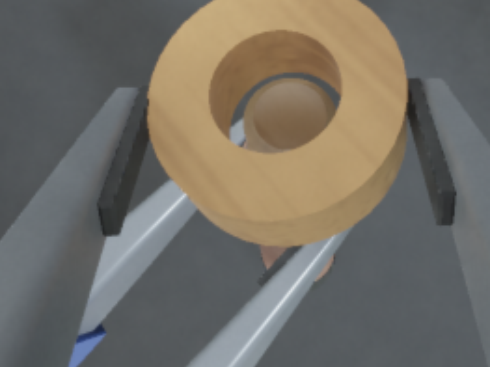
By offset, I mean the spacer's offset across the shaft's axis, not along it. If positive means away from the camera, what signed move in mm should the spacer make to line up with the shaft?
+8.4 mm
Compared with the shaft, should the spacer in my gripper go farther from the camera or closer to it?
It should go farther from the camera.
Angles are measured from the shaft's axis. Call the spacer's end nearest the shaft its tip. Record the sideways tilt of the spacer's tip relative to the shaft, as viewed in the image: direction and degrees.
Right, 7°
